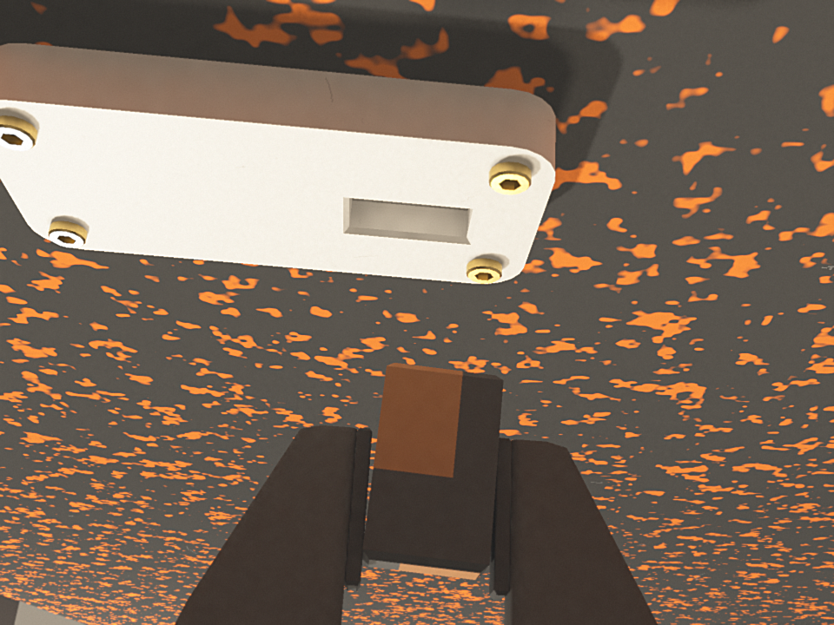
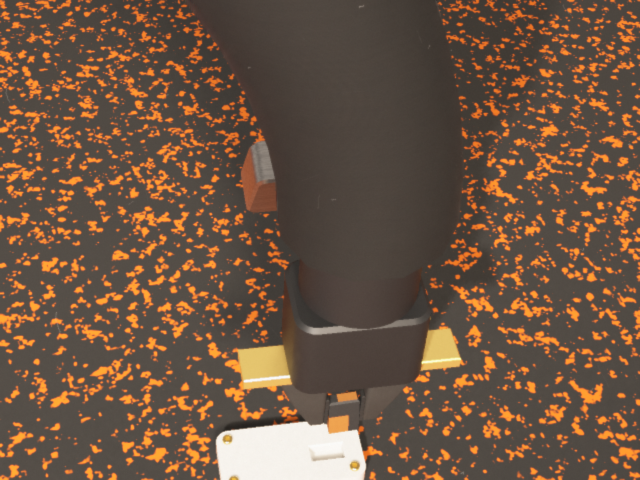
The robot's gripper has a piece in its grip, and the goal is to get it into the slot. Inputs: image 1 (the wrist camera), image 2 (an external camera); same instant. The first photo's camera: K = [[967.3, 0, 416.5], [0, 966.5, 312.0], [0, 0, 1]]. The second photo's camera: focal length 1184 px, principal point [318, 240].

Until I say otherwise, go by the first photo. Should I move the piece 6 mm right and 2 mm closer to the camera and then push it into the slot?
No. That move goes the wrong way. Swing the piece's rear end 2.5 degrees right, pivoting on its tip. Move the piece 6 mm left and 2 mm closer to the camera. Then push it straight in.
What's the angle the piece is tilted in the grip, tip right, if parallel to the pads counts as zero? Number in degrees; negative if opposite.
3.1
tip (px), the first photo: [443, 375]
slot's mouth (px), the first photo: [409, 221]
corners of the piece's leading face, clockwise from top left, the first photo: [394, 362], [495, 375], [490, 387], [392, 375]
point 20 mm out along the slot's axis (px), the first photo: [398, 362]
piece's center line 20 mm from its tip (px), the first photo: [426, 535]
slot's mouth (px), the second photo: [327, 451]
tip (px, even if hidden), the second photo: [342, 427]
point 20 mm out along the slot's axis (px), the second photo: [329, 427]
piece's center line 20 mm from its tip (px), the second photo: [343, 402]
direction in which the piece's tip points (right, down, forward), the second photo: [-0.01, 0.70, 0.71]
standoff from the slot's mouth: 21 mm
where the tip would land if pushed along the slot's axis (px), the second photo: [339, 452]
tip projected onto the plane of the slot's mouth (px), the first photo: [451, 231]
